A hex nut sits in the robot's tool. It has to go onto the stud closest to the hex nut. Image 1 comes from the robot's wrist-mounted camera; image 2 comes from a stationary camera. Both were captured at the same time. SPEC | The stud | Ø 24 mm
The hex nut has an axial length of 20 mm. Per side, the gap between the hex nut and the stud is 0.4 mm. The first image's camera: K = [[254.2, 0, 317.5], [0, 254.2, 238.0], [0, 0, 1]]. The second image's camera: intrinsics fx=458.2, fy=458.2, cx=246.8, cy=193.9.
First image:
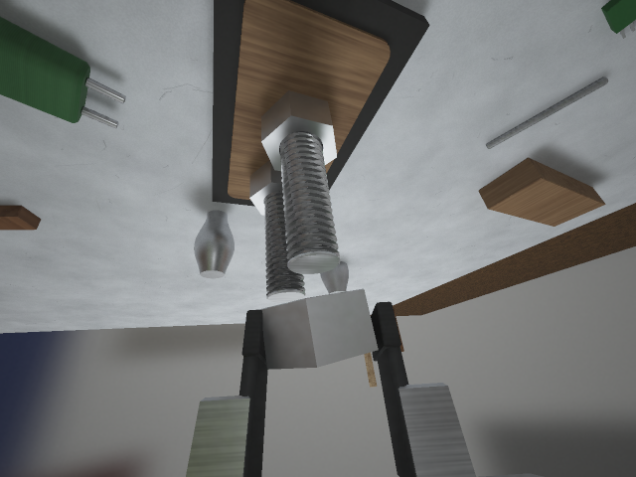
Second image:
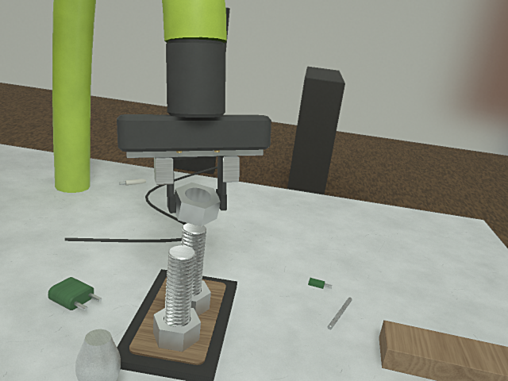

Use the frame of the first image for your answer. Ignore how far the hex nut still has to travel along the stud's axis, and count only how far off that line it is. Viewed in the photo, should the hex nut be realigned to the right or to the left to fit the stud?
Right
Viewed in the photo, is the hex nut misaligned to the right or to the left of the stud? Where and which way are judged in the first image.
Left
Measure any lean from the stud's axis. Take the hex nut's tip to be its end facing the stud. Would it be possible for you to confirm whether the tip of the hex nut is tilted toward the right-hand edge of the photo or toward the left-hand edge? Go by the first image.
It is tilted toward the left-hand edge.
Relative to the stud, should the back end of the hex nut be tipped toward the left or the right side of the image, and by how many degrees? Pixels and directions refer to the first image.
Toward the left side, 4 degrees
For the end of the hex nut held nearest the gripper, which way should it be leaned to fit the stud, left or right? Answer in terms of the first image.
left
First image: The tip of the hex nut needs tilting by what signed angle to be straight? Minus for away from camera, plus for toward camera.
-11°
